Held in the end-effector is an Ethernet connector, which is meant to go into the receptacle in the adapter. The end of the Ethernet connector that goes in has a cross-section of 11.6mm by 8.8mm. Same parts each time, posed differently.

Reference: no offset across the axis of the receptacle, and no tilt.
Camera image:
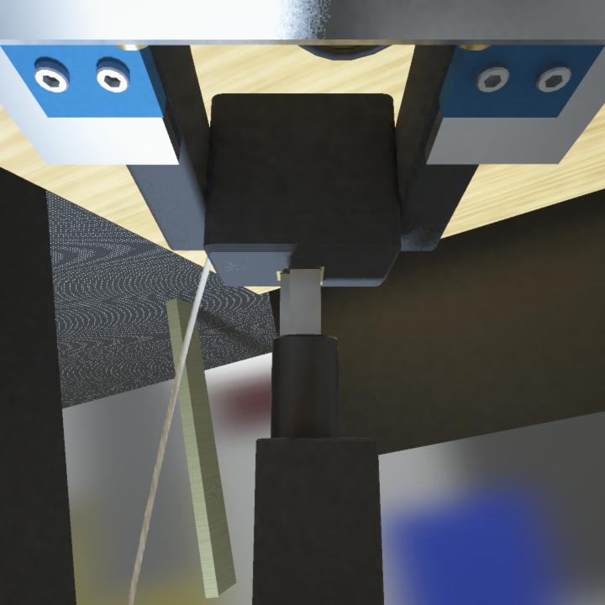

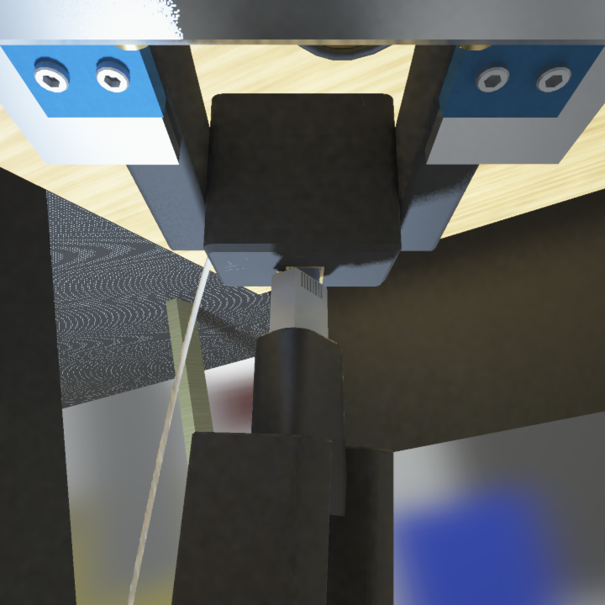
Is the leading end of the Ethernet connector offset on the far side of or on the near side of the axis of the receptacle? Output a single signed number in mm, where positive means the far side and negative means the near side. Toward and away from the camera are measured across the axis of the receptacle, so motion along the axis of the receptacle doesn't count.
-2
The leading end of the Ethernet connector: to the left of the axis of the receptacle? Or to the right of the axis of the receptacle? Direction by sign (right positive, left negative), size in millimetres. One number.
-1
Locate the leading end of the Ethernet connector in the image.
[299, 280]
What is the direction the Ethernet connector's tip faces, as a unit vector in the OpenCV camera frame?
[0.00, -0.90, 0.44]

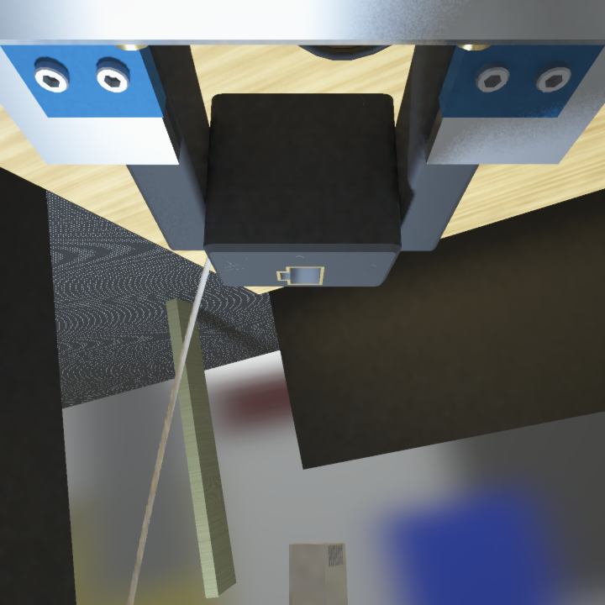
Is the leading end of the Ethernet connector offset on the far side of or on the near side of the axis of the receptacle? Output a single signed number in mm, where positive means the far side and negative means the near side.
0
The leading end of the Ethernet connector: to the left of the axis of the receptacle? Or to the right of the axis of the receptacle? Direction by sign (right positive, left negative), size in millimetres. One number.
+3
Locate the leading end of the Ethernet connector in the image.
[319, 542]
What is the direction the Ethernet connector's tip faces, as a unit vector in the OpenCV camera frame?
[-0.01, -0.90, 0.43]

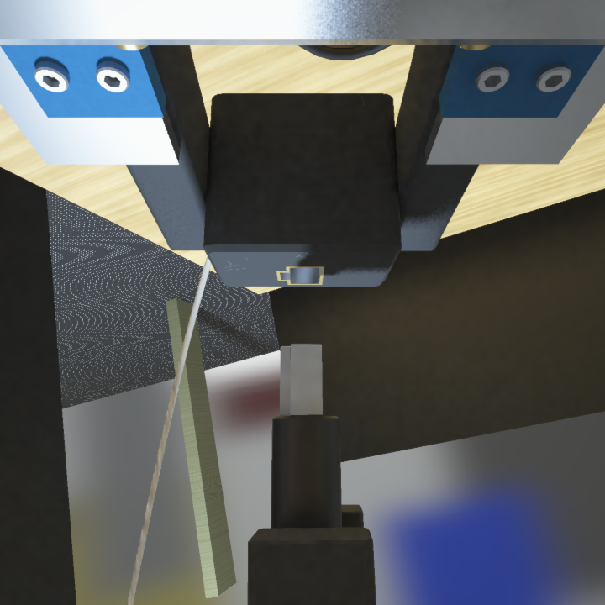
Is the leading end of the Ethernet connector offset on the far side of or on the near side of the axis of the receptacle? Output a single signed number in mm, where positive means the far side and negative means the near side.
+2
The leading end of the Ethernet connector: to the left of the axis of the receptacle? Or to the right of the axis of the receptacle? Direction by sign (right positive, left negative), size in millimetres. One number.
0
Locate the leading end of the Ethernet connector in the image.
[305, 347]
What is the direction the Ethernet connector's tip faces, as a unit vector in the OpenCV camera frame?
[0.00, -0.97, 0.26]

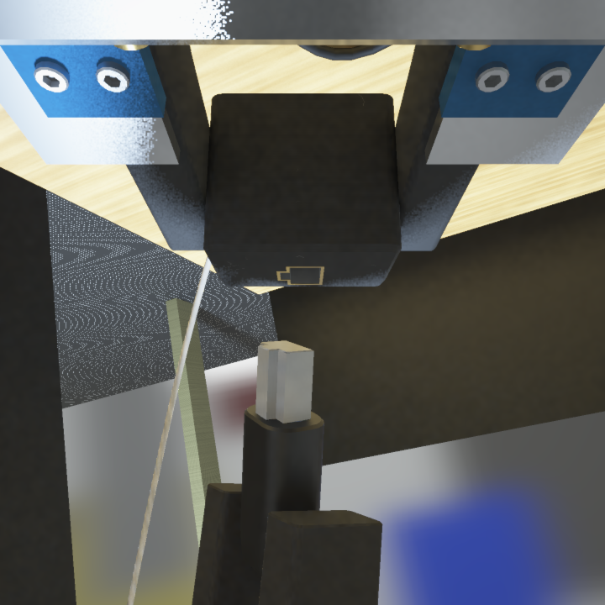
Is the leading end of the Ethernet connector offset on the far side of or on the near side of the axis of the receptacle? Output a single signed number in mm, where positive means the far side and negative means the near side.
-2
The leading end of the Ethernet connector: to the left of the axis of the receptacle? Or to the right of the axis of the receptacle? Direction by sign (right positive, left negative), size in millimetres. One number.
-4
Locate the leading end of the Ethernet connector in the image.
[286, 345]
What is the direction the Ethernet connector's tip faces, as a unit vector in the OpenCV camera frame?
[0.05, -0.99, -0.10]

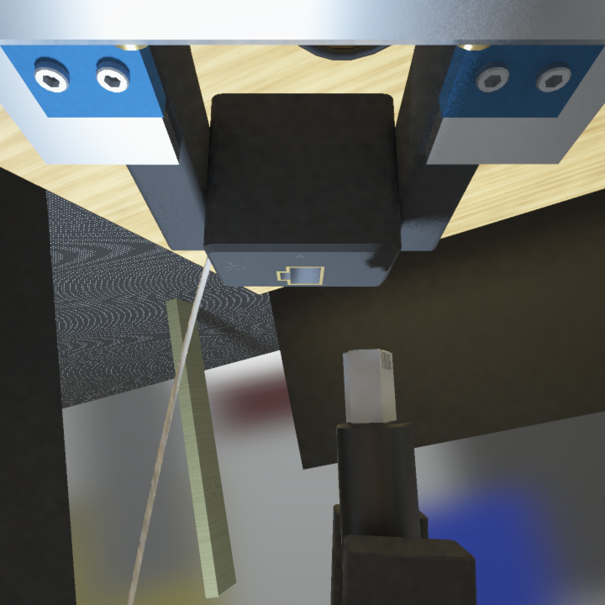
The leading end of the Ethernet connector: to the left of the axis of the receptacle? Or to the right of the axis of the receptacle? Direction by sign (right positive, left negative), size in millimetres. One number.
+14
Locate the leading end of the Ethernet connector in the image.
[370, 351]
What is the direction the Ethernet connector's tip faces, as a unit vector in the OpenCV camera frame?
[-0.03, -0.98, 0.20]
